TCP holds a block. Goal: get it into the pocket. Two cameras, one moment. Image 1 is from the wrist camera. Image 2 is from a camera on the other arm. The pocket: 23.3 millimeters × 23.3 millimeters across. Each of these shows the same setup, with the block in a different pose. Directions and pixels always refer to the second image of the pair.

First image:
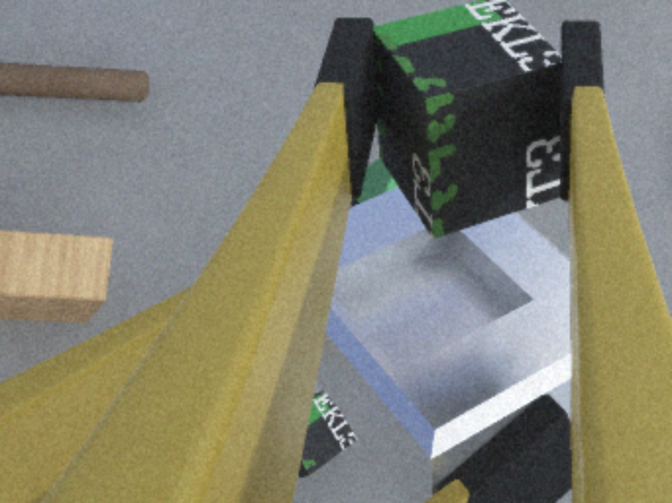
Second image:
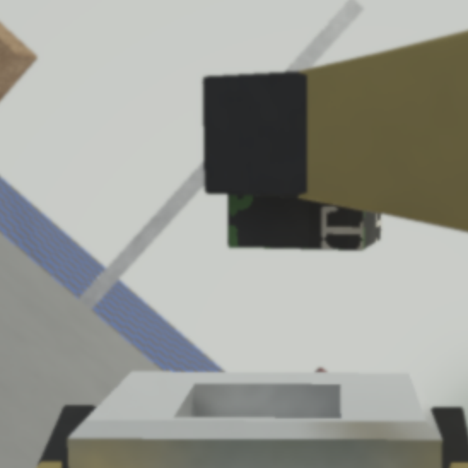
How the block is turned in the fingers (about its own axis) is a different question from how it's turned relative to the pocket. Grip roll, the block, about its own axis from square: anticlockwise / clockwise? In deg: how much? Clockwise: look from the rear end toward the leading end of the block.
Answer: Anticlockwise, 28°
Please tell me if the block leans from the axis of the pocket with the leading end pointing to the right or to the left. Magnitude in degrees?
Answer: 0°
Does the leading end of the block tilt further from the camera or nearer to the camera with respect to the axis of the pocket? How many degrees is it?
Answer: Further, 1°
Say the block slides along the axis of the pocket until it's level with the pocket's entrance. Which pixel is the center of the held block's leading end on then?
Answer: (308, 393)
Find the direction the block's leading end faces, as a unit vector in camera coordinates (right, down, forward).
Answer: [-0.01, 0.98, 0.21]

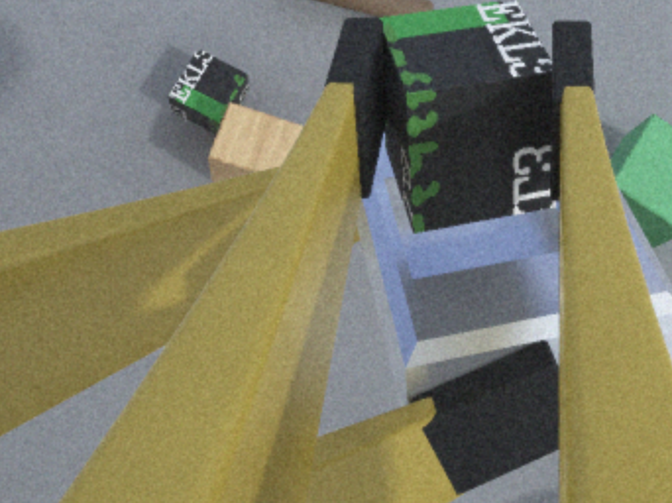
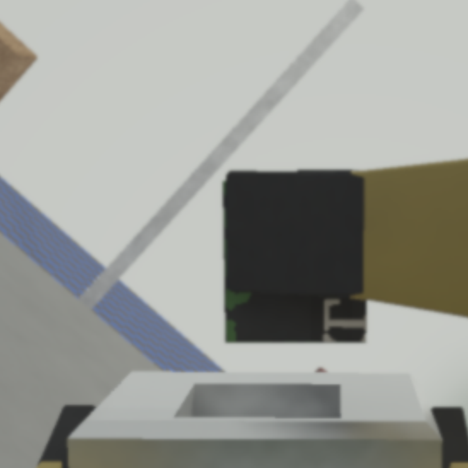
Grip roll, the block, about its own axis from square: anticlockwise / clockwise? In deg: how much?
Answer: Anticlockwise, 18°
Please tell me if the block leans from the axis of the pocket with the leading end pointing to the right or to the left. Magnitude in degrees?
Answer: 0°
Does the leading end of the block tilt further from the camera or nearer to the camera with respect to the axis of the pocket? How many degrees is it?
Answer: 0°
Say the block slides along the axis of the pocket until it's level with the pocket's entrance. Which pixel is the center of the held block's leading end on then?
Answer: (297, 403)
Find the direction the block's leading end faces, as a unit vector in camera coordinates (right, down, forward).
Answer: [-0.01, 0.98, 0.20]

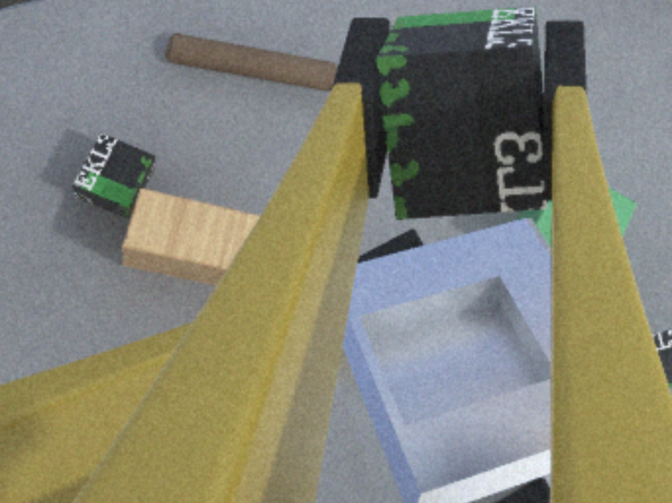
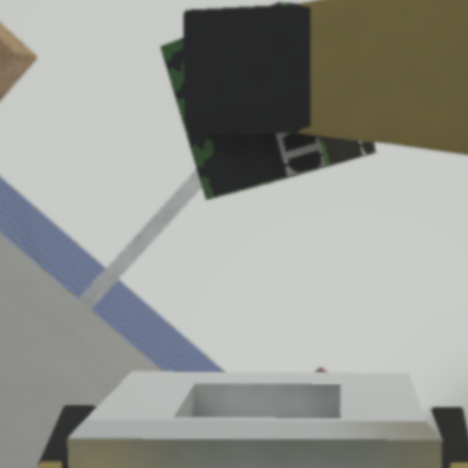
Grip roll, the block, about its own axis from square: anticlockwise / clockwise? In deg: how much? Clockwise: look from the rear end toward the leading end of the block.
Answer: Clockwise, 1°
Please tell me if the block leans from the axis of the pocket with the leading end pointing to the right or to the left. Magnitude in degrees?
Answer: Right, 16°
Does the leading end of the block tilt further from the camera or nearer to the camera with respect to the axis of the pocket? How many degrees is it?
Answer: Nearer, 2°
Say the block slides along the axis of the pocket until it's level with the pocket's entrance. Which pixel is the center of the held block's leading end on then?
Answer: (294, 396)
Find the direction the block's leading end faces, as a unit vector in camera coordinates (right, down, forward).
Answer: [0.27, 0.95, 0.18]
